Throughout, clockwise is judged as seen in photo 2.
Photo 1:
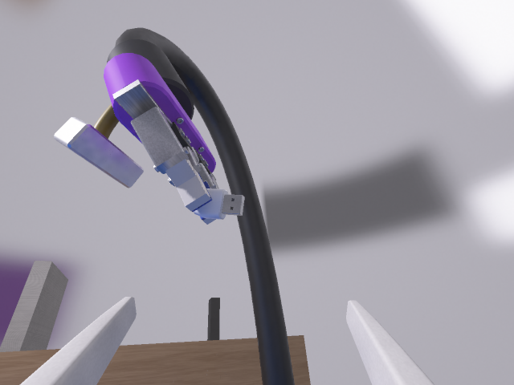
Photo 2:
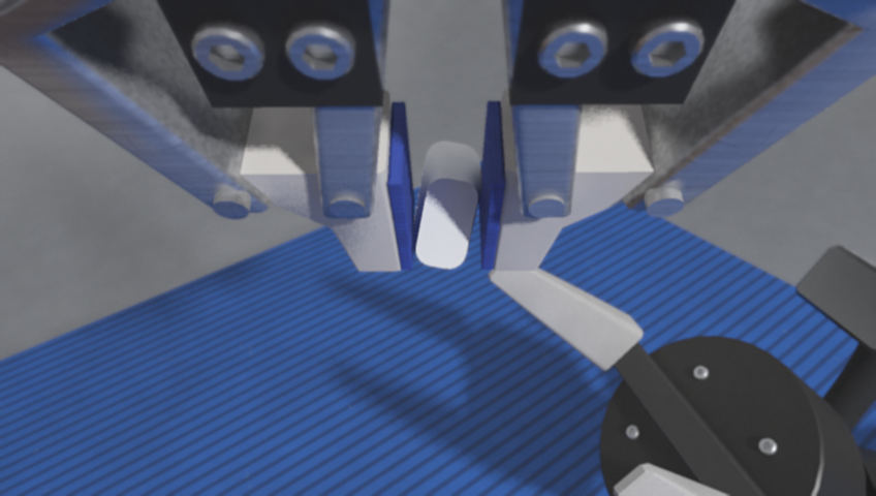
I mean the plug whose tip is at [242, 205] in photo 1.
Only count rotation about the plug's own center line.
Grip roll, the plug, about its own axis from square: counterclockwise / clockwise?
clockwise

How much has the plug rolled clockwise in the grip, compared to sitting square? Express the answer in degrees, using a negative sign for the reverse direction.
11.3
